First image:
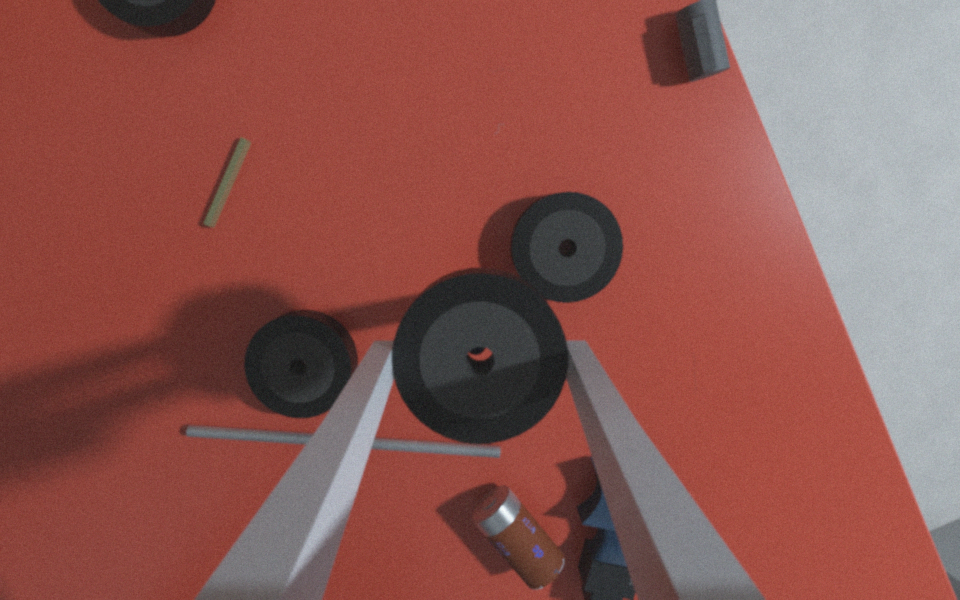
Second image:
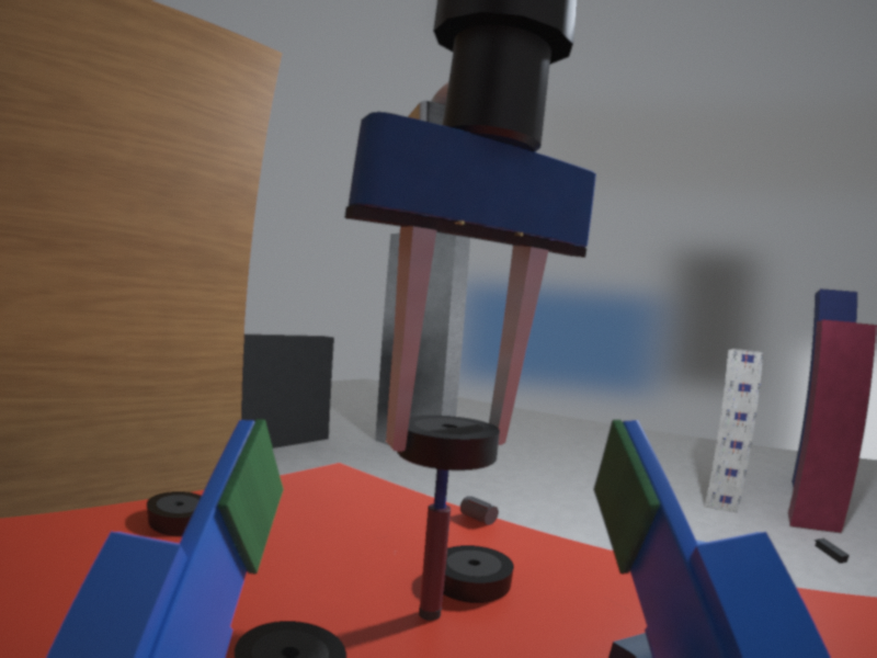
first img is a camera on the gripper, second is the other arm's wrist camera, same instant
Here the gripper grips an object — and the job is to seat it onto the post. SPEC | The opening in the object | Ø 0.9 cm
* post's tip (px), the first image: (475,345)
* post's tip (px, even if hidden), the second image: (443,458)
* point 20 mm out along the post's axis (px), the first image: (475,361)
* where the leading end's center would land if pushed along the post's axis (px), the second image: (446,458)
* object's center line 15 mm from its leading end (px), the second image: (449,428)
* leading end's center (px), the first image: (480,347)
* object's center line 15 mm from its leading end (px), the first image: (480,359)
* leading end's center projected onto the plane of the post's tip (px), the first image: (480,346)
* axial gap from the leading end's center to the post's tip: 1 mm
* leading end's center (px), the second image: (446,455)
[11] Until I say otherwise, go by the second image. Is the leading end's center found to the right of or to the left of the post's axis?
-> right
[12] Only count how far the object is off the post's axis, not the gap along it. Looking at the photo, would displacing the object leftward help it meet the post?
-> Yes
